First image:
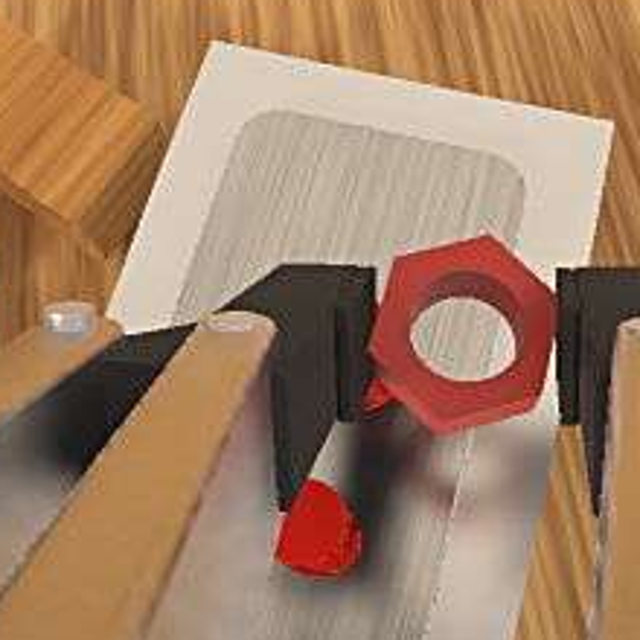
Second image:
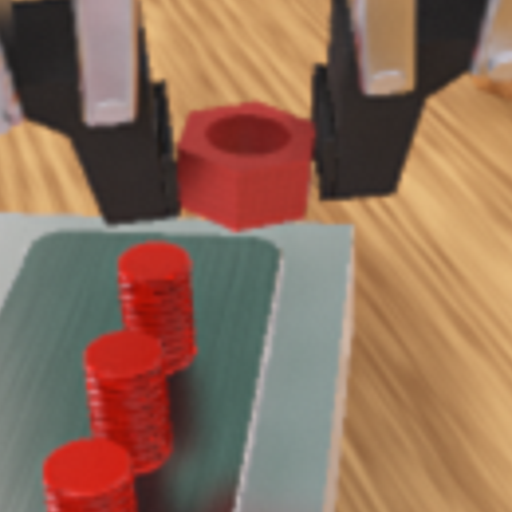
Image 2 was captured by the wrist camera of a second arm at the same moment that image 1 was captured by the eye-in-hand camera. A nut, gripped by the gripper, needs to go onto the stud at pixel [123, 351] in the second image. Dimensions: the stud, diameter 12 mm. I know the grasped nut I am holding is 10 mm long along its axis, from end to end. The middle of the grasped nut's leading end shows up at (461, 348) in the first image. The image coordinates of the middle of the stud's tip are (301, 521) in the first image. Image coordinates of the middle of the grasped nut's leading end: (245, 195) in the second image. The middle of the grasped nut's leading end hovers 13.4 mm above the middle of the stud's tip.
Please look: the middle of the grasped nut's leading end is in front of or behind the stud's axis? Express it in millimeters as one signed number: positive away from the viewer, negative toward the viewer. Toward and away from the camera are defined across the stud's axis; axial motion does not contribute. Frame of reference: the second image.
20.1
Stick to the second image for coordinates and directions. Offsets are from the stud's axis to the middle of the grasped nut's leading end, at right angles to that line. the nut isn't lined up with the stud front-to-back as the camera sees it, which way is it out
back, away from the camera
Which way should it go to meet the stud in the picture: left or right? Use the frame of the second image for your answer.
Left
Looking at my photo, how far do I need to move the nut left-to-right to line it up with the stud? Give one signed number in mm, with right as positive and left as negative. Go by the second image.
-19.3 mm
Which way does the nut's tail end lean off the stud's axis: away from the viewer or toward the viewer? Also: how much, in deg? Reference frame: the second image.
Toward, 2 degrees
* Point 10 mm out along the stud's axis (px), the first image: (288, 509)
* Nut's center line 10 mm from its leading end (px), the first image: (466, 325)
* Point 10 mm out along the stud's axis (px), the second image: (118, 293)
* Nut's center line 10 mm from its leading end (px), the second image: (247, 136)
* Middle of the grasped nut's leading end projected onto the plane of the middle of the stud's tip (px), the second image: (247, 271)
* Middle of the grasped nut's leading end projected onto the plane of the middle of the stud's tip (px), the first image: (462, 378)
